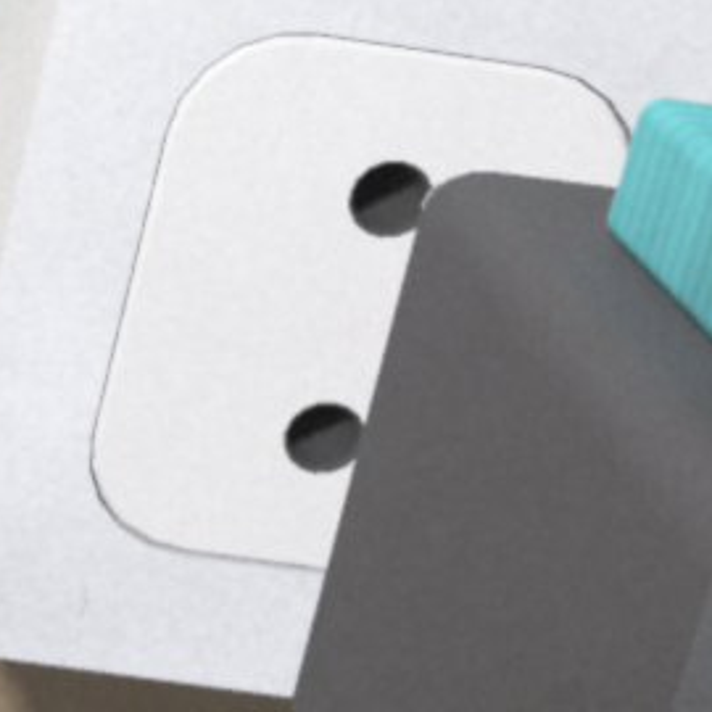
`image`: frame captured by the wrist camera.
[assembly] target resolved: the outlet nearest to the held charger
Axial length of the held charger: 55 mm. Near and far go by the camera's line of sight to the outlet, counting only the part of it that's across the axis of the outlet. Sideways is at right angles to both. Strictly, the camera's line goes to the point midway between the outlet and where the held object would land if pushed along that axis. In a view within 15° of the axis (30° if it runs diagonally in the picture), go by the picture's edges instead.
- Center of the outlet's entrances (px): [357, 320]
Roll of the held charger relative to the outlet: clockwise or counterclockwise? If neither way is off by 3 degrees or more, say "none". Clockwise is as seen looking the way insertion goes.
none
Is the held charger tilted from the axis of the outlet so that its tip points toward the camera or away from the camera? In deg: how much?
0 degrees
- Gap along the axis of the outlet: 9 mm
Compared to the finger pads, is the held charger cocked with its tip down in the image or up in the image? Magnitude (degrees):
0 degrees
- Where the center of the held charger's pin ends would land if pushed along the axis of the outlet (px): [375, 274]
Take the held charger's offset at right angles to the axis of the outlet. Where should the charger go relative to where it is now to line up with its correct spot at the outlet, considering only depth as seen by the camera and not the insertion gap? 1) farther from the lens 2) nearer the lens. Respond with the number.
1
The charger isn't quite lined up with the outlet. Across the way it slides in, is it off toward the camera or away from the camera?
toward
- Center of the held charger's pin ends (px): [417, 334]
